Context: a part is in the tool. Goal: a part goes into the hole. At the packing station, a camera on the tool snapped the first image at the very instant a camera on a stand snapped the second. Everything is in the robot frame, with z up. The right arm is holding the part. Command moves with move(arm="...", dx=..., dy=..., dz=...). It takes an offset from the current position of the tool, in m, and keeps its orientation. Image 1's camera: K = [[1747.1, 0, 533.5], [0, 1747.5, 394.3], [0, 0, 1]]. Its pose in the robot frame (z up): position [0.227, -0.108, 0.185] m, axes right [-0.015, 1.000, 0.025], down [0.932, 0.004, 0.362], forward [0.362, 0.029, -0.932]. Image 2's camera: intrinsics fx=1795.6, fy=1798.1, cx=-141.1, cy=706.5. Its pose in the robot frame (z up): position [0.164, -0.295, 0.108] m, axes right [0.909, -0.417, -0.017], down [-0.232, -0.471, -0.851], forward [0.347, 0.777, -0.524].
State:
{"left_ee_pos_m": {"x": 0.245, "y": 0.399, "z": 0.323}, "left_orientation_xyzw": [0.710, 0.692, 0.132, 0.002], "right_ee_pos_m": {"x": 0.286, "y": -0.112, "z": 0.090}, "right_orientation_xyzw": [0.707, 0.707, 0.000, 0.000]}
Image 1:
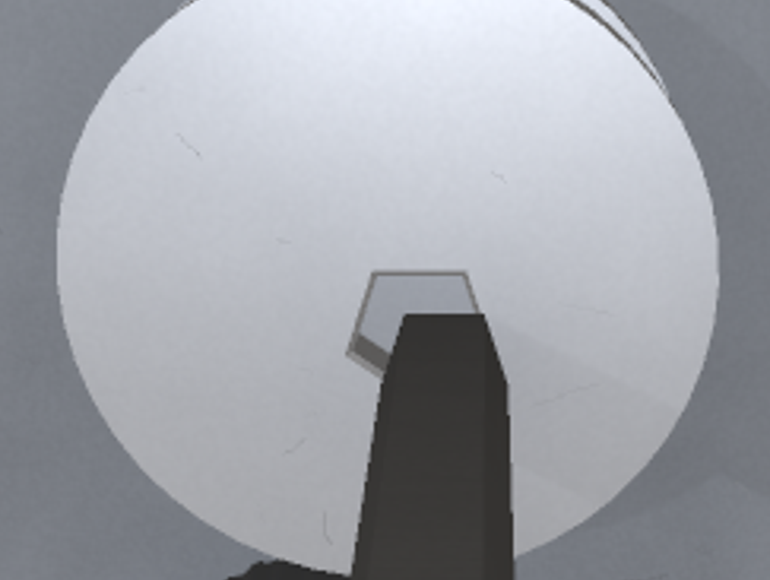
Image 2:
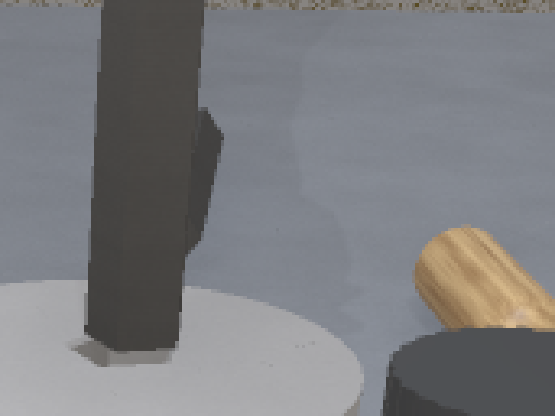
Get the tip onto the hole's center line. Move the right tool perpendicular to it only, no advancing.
move(arm="right", dx=-0.003, dy=-0.002, dz=0.000)
